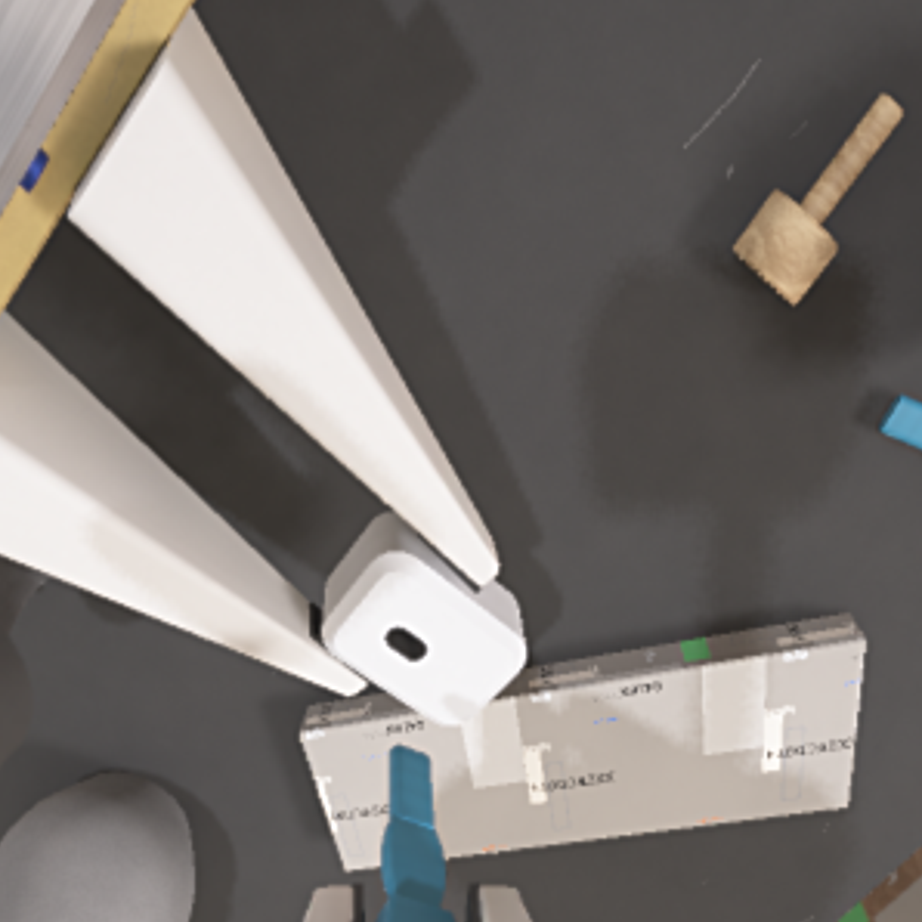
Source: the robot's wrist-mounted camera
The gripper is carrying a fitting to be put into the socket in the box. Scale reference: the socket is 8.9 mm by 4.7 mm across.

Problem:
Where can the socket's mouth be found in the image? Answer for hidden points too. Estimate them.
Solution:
(406,644)
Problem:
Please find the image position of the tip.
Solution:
(409,756)
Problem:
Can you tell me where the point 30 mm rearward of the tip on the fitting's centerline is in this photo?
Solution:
(414,883)
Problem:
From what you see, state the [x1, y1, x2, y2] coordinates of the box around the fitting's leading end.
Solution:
[388, 743, 430, 768]
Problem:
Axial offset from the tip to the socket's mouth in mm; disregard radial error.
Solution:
37 mm
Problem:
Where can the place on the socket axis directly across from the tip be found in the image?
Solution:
(409,765)
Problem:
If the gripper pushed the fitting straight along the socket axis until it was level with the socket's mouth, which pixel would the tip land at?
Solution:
(406,635)
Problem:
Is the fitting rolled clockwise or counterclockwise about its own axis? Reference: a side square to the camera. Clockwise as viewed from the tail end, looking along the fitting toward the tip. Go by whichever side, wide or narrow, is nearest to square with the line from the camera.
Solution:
clockwise
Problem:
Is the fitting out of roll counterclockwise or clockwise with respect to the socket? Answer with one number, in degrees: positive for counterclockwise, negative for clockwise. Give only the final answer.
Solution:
+13
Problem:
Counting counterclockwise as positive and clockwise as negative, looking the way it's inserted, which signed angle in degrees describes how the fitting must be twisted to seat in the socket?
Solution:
-13°
